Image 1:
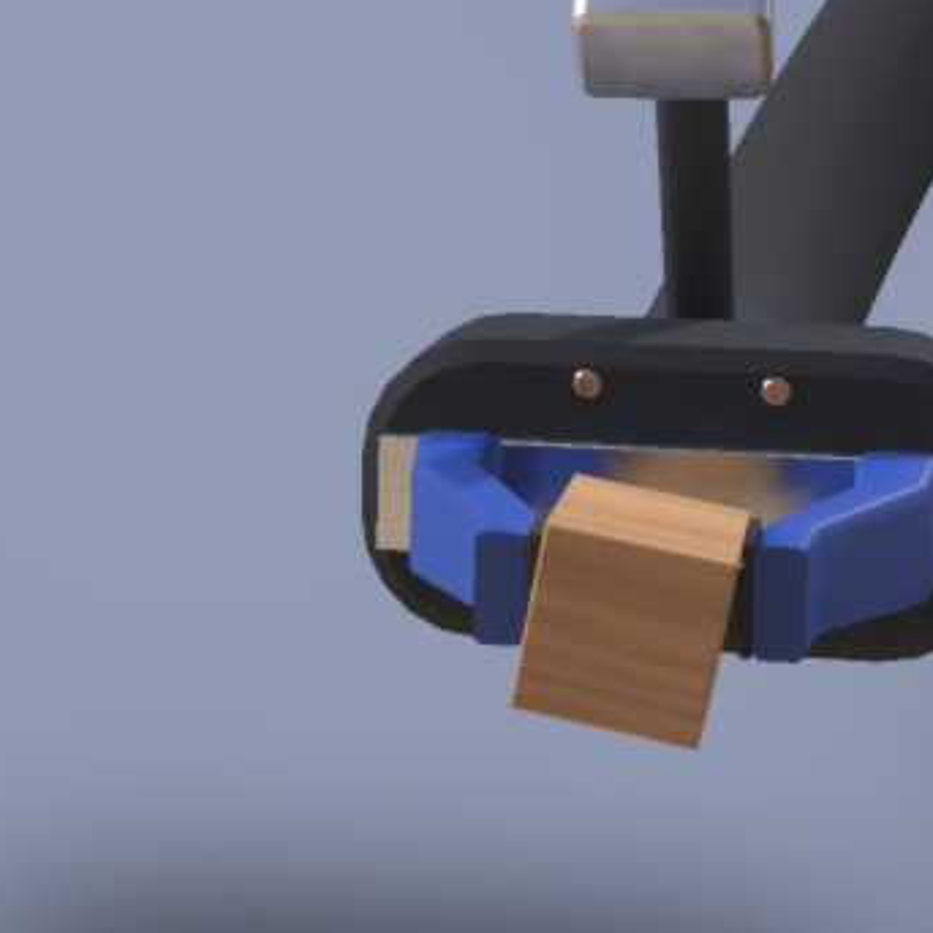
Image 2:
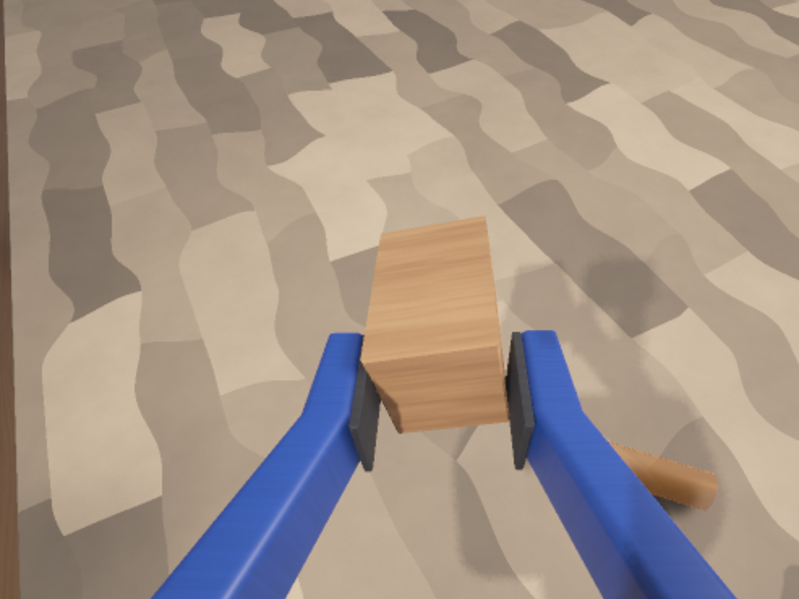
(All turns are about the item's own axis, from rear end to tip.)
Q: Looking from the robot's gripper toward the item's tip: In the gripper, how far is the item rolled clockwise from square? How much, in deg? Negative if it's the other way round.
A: -9.7

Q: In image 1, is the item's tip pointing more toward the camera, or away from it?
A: toward
